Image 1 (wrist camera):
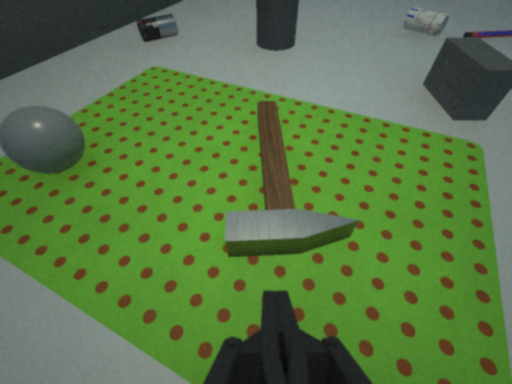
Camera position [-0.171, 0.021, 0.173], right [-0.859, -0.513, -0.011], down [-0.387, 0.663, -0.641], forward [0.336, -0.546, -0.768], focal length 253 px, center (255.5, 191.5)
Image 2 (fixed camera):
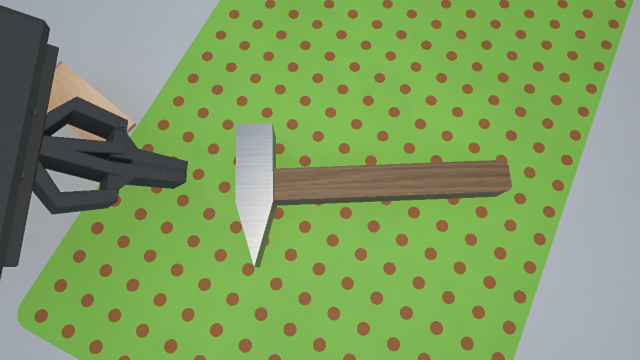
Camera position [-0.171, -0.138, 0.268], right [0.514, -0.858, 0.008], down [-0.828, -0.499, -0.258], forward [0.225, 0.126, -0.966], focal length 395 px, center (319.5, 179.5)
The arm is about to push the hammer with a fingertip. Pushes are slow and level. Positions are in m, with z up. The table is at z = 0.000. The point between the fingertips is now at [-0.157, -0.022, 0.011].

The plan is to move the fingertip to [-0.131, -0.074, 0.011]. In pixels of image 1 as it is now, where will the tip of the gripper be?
[277, 225]

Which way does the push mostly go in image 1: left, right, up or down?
up

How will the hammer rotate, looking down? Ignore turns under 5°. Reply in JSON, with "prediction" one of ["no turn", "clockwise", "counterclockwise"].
{"prediction": "no turn"}

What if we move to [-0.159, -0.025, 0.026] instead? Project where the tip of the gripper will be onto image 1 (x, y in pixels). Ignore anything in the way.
[283, 297]

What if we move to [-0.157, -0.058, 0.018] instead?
[301, 254]
